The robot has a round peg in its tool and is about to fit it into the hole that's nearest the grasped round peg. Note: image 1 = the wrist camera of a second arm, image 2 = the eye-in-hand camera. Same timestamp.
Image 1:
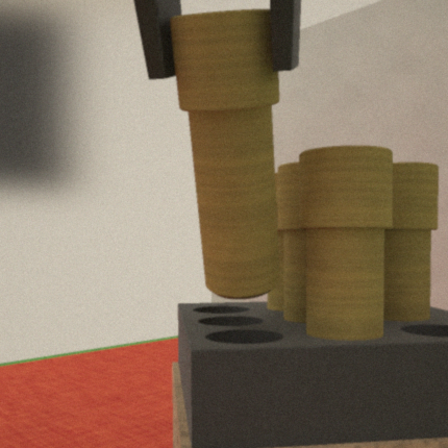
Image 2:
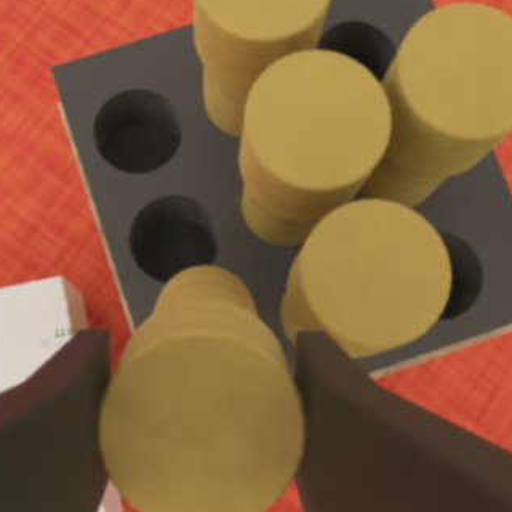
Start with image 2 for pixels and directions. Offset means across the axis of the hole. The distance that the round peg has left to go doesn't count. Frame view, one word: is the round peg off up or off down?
up

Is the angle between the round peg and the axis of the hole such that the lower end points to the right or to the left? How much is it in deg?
0 deg

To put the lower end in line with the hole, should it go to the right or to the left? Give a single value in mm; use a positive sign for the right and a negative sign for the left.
2

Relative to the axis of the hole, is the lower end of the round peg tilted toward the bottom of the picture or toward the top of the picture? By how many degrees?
19 deg up
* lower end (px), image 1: (242, 286)
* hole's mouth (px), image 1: (244, 336)
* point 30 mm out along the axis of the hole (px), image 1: (244, 239)
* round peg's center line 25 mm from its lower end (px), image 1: (237, 211)
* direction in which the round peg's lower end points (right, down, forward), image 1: [0.07, 0.93, 0.37]
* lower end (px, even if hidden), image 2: (205, 313)
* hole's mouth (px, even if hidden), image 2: (212, 351)
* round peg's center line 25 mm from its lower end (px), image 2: (204, 337)
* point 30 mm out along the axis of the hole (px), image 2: (213, 340)
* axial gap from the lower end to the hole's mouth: 15 mm
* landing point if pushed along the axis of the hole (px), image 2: (205, 320)
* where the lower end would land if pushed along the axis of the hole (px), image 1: (243, 331)

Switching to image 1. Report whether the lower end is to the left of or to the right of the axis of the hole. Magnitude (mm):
0 mm

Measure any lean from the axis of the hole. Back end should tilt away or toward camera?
away

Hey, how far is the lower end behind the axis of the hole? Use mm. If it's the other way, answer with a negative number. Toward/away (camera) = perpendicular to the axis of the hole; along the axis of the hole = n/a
8

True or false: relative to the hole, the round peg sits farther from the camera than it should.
True
